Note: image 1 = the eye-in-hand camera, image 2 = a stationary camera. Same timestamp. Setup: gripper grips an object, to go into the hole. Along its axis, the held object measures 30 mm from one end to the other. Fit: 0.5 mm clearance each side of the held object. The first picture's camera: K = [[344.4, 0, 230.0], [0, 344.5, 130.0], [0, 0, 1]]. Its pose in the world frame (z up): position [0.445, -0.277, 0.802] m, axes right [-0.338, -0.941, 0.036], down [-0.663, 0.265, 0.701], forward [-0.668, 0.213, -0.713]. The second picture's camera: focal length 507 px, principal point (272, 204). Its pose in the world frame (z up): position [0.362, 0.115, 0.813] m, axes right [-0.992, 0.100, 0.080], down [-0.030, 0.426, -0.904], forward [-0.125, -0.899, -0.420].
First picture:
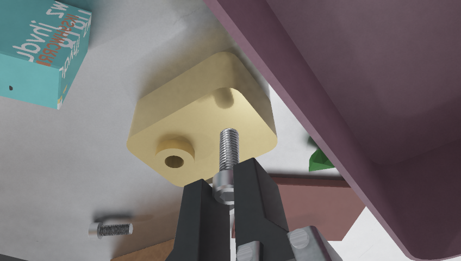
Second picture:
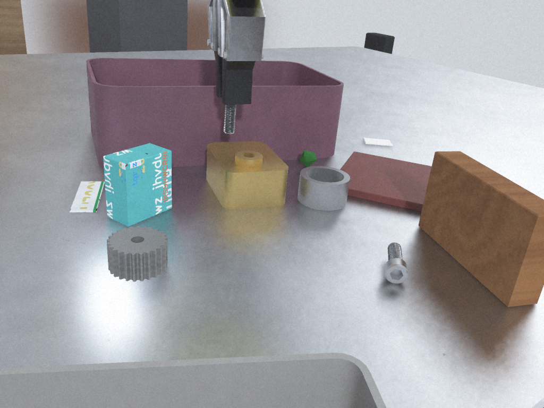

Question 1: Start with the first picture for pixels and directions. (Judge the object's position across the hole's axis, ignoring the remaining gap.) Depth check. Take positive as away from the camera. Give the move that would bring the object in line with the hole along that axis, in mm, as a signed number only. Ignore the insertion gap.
+25.5
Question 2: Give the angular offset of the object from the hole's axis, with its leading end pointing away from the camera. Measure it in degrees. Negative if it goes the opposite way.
-2
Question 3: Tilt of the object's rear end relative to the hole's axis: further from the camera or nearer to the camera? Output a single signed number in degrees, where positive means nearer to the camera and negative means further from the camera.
-2
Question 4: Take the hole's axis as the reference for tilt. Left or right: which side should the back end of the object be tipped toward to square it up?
Right
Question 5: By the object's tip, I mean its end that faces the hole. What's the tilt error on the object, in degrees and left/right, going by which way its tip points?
2° right
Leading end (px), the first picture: (229, 134)
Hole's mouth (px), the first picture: (174, 161)
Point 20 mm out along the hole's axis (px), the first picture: (170, 197)
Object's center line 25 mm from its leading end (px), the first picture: (229, 184)
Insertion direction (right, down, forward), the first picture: [-0.04, -0.70, 0.71]
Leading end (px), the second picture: (228, 132)
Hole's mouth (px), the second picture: (249, 155)
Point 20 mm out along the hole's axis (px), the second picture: (250, 126)
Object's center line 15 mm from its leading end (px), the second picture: (230, 112)
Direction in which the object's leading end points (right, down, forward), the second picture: [-0.11, 0.88, 0.45]
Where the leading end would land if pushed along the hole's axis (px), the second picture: (228, 139)
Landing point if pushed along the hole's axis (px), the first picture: (228, 124)
